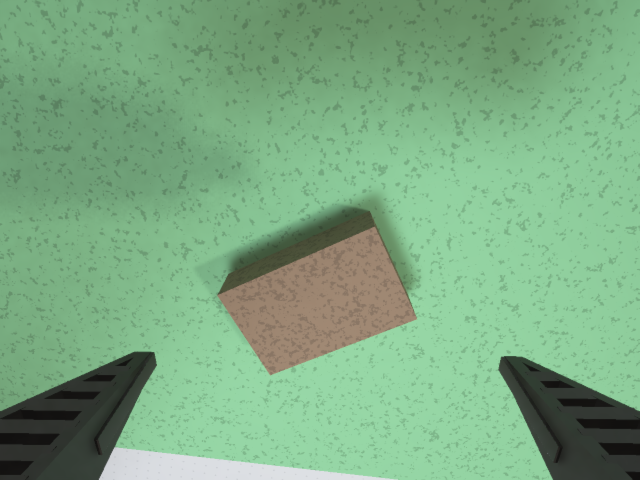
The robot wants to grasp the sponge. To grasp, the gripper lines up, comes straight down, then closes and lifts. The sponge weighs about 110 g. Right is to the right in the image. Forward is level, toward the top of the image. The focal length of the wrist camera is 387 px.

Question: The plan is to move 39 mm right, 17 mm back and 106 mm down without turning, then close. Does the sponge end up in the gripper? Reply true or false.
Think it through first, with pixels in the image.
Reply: Open fingertips: (311, 255) and (485, 257)
Their height above the table: 11 mm
Way in: a finger hits the sponge at (309, 270).
Answer: false
